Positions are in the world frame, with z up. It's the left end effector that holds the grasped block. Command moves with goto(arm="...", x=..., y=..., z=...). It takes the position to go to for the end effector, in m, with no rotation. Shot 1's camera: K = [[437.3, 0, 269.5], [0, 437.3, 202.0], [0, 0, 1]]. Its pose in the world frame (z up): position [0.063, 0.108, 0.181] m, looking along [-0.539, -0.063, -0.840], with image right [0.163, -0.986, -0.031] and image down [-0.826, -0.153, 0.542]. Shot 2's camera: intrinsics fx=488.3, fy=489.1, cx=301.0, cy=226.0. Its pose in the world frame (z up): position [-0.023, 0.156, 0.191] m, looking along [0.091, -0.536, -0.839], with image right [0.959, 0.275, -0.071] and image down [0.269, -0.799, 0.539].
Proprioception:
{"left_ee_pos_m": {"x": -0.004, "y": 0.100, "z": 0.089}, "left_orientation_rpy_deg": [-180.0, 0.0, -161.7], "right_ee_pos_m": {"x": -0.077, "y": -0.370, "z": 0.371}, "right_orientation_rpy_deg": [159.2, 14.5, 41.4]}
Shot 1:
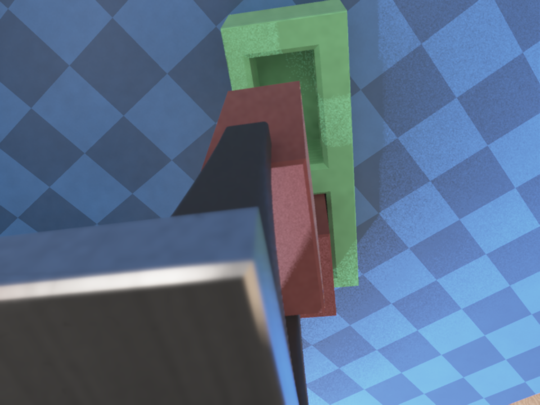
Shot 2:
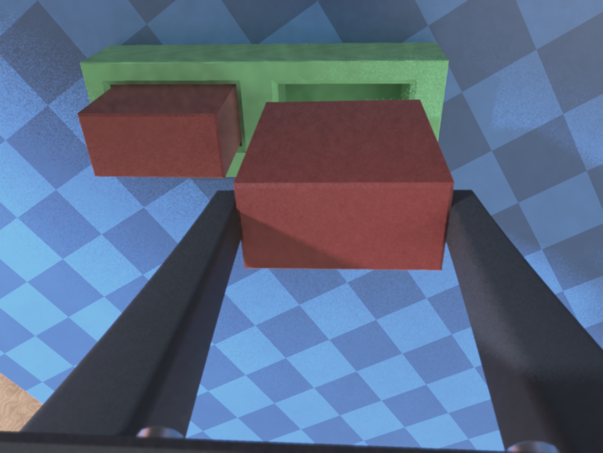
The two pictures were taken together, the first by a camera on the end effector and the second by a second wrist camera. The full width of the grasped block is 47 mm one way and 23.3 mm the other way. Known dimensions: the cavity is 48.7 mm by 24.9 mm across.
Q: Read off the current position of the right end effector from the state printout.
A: {"x": -0.077, "y": -0.370, "z": 0.371}
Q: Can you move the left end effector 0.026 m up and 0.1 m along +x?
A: goto(arm="left", x=0.096, y=0.100, z=0.115)
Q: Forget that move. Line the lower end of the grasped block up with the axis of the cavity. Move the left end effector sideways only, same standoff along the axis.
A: goto(arm="left", x=-0.002, y=0.095, z=0.089)
